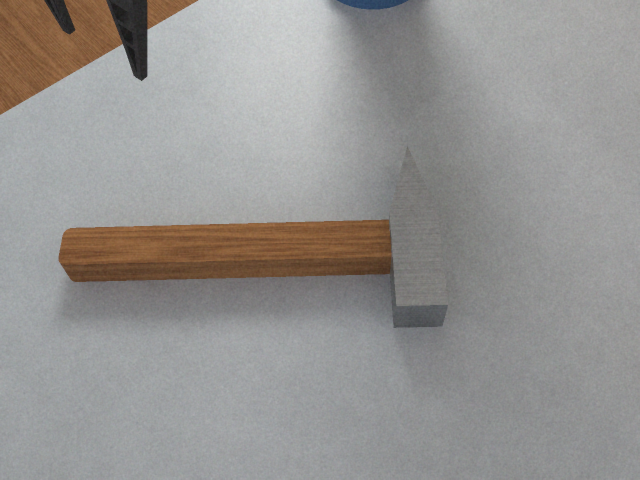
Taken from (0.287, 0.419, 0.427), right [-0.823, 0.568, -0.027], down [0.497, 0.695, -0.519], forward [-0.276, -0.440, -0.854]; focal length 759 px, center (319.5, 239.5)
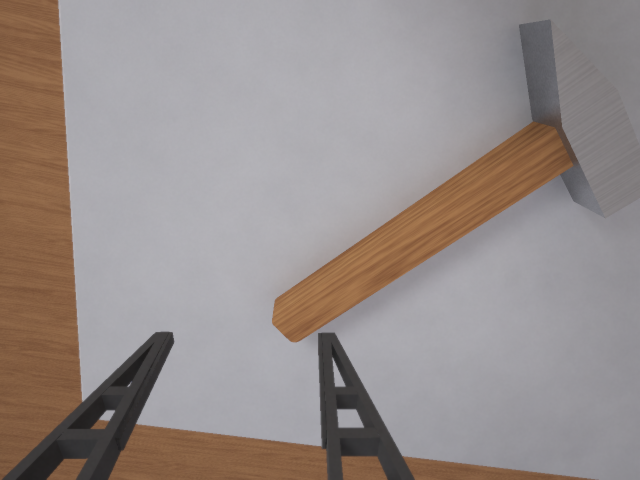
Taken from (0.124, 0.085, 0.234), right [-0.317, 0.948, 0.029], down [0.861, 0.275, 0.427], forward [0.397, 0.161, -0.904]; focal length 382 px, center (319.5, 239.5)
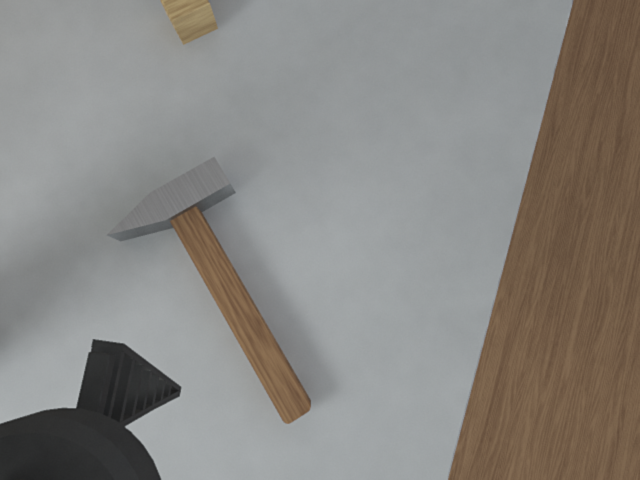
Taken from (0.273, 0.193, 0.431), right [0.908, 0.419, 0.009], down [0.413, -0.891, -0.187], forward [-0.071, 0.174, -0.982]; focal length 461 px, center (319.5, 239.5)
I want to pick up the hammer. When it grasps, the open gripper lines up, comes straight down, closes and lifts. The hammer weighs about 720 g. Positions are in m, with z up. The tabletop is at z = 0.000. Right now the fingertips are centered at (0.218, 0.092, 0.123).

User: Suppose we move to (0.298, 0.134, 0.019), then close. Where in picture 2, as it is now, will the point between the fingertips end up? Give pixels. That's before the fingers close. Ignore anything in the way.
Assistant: (298, 341)

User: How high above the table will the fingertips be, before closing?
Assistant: 0.019 m

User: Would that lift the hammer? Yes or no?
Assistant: No
